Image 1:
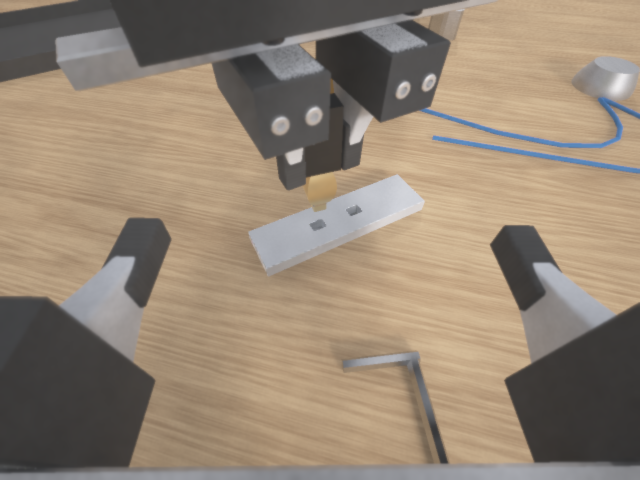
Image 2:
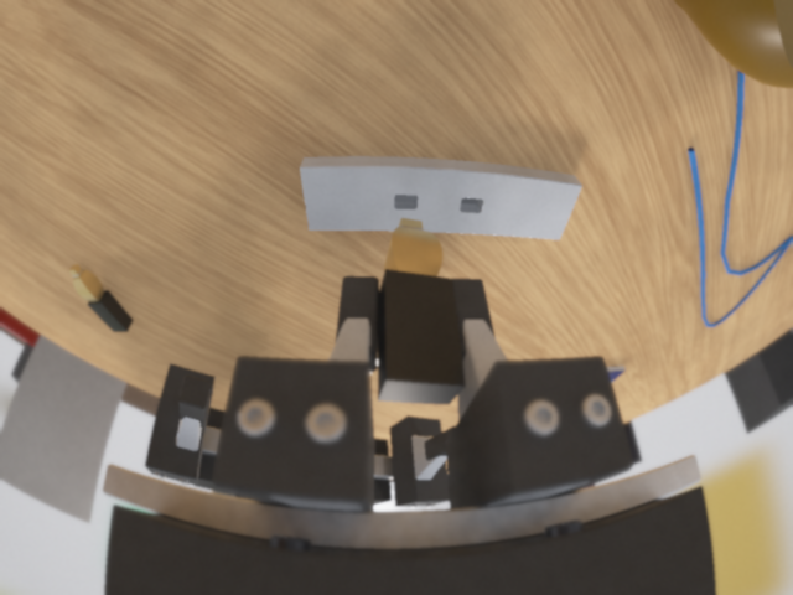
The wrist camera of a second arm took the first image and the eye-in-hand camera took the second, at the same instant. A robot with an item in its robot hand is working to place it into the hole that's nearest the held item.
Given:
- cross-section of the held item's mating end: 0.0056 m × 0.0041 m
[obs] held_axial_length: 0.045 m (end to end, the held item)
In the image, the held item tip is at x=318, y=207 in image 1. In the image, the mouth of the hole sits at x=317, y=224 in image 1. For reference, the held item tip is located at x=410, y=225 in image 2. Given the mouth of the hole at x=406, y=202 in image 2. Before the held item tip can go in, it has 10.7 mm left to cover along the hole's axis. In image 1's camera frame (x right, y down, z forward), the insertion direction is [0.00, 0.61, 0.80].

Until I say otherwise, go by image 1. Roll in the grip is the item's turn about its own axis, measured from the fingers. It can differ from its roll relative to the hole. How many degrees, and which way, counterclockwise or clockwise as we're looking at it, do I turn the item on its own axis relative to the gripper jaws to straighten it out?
10 degrees counterclockwise
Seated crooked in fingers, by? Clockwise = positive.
+10°
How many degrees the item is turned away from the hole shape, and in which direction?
10° clockwise
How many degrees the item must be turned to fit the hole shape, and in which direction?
10° counterclockwise
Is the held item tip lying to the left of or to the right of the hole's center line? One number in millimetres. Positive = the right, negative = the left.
+0.5
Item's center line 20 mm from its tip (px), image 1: x=318, y=169
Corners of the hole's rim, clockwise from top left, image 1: x=308, y=223, x=321, y=218, x=326, y=226, x=313, y=231
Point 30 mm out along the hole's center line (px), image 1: x=317, y=171
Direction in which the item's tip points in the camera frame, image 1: [0.00, 0.60, 0.80]
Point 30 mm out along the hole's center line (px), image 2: x=410, y=280
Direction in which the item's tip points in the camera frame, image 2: [-0.01, -0.76, 0.65]
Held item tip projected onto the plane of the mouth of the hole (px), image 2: x=408, y=202
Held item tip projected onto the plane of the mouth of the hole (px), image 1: x=318, y=224
